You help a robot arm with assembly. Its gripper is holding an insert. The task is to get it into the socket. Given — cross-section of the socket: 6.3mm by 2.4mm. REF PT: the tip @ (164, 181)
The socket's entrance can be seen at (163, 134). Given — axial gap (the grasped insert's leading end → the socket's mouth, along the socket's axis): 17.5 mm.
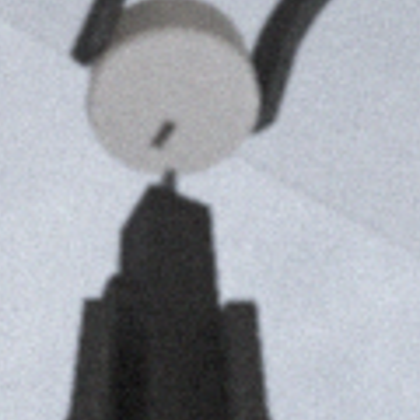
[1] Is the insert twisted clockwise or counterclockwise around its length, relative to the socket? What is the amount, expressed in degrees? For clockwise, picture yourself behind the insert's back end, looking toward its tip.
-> Hard to tell from this view: somewhere between 10 deg clockwise and 22 deg counterclockwise. A closer look or another angle would help.

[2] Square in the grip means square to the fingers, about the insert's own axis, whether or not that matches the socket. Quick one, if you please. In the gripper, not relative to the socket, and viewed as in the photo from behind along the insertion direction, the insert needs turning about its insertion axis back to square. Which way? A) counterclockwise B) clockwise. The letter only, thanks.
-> A

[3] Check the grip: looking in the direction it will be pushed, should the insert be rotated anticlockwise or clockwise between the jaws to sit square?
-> It should be rotated anticlockwise between the jaws.

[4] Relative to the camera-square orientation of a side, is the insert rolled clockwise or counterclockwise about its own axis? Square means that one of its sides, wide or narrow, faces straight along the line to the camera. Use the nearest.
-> clockwise

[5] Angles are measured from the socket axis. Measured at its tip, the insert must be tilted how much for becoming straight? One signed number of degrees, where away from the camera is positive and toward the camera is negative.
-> +3°

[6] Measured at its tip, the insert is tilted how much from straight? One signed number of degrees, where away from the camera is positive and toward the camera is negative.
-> -3°

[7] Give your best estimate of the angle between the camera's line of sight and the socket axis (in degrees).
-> 32

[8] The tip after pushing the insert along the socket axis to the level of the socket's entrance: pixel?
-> (162, 125)

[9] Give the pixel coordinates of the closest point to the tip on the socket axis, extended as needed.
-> (164, 191)

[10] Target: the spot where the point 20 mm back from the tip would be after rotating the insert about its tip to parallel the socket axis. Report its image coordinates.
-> (166, 263)

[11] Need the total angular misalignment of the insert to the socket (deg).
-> 3
